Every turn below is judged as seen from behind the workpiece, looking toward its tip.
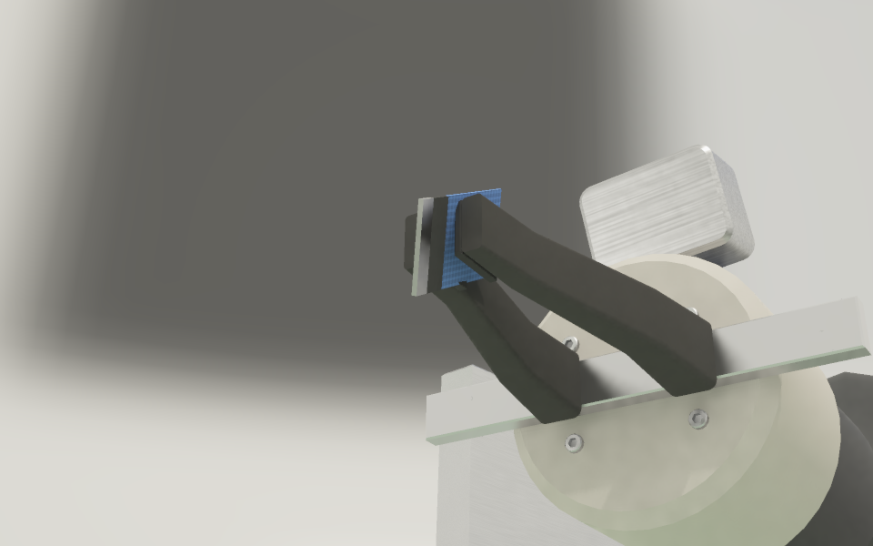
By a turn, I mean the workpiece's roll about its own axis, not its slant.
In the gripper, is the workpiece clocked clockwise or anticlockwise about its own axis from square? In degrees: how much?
23° anticlockwise
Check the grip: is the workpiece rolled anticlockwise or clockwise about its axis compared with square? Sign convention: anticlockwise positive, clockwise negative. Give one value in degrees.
+23
